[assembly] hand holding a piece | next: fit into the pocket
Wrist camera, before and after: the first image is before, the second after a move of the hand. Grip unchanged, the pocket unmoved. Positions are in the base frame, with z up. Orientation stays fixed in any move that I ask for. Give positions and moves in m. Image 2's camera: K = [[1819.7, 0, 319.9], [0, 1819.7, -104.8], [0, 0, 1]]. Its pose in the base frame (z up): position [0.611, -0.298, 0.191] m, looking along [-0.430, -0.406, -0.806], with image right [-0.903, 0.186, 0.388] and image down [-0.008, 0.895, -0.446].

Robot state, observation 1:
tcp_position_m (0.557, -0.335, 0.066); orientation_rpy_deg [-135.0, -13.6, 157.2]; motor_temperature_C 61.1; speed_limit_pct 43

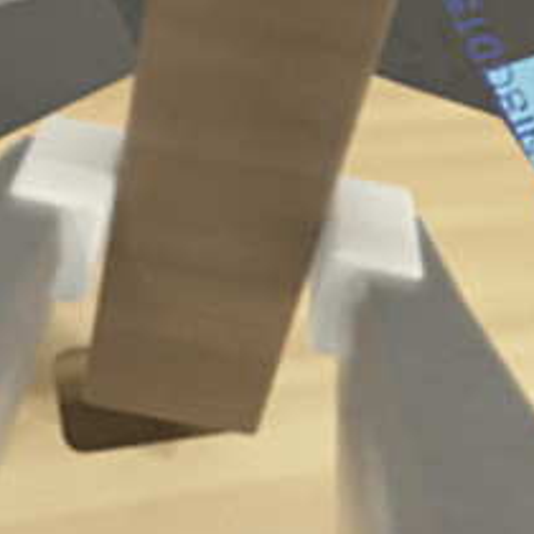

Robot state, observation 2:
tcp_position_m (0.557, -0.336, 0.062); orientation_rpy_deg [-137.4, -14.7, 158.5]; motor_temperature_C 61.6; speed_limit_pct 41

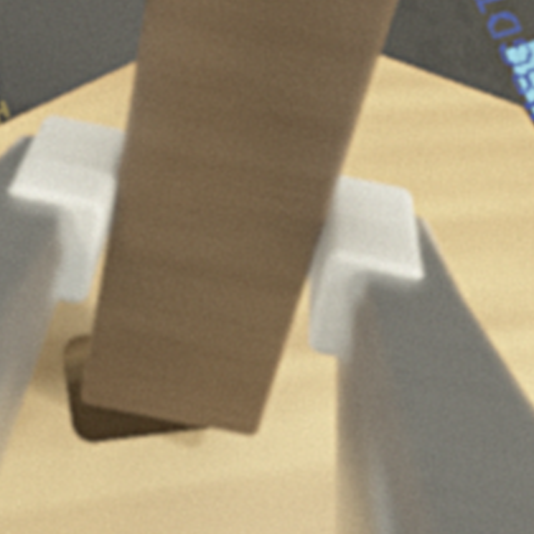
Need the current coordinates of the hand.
(0.557, -0.336, 0.062)

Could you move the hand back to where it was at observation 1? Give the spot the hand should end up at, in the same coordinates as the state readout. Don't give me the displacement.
(0.557, -0.335, 0.066)
